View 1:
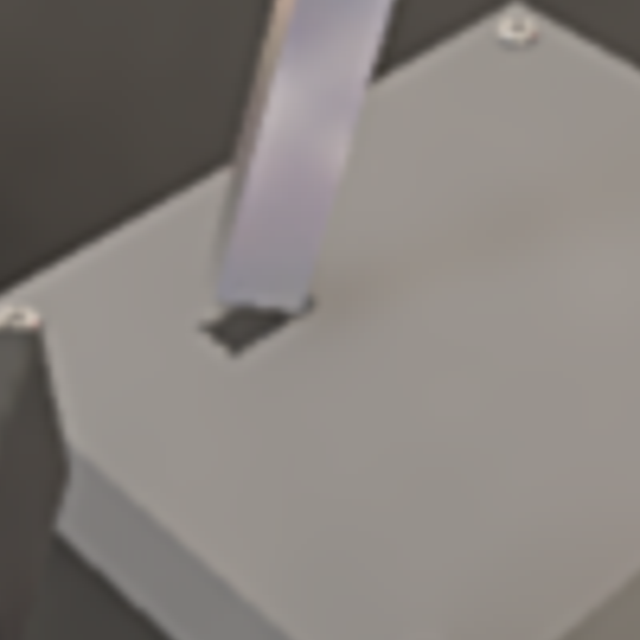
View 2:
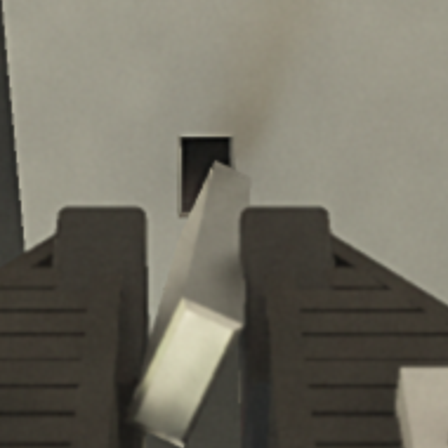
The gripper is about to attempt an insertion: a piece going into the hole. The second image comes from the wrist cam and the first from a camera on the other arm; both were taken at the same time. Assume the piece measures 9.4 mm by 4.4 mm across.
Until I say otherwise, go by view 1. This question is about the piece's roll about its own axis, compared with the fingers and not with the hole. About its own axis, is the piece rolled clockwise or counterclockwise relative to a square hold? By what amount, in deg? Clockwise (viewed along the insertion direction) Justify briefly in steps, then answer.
Across its leading end, its midline runs from (211, 296) to (288, 305)
Square in the fingers, that would run from (220, 304) to (280, 297)
So it's rolled about 24° clockwise
=> Clockwise, 24 degrees
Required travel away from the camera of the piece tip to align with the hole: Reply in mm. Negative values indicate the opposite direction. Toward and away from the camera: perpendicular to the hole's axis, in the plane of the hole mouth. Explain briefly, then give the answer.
View 1: leading end at (250, 301), hole at (258, 314)
View 2: leading end at (215, 206), hole at (206, 177)
Let g be the gap along the axis, d the offset away from view 1's camera, and s the offset to the right in view 1
s ≈ -0.6 mm
In view 1 it looks 1.5 mm out along the axis: 0.73 g + 0.68 d = 1.5
In view 2 it looks 3.2 mm out along the axis: 0.6 g - 0.47 d - 0.65 s = 3.2
Solving: g = 3.5 mm, d = -1.5 mm
=> 1.5
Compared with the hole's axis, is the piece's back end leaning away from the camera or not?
Yes
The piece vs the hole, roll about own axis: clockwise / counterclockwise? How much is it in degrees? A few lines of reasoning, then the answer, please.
Across its leading end, its midline runs from (211, 296) to (288, 305)
Matched to the hole, that would run from (219, 304) to (280, 297)
So it's rolled about 24° clockwise
=> Clockwise, 24 degrees
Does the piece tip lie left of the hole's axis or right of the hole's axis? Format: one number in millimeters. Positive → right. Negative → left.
-0.6
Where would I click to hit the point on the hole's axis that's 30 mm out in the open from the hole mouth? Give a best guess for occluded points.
(227, 78)
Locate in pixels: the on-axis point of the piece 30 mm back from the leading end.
(328, 20)
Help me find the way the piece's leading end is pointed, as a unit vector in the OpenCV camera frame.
[-0.30, 0.88, 0.37]
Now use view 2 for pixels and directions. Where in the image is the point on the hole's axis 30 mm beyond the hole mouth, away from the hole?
(208, 361)
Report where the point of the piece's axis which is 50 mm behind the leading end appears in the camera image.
(195, 310)
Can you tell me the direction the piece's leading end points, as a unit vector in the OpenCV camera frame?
[0.05, -0.20, 0.98]
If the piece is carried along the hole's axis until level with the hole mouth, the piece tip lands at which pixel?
(215, 187)
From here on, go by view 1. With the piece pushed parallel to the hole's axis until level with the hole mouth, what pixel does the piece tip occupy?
(254, 326)
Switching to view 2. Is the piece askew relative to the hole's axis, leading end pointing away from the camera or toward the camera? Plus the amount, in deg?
Away, 28 degrees
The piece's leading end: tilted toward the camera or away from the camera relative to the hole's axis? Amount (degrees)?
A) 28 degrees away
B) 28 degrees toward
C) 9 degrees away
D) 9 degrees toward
A
